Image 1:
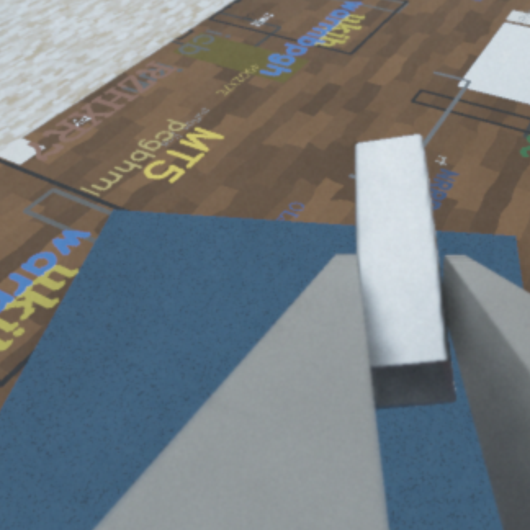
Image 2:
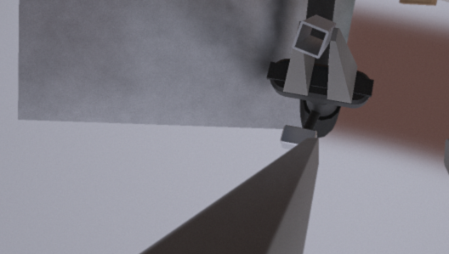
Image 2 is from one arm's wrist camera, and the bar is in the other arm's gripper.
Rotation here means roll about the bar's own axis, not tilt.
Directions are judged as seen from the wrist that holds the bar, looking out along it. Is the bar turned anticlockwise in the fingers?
yes
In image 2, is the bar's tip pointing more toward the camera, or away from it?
toward
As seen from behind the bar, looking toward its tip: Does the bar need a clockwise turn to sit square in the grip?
yes
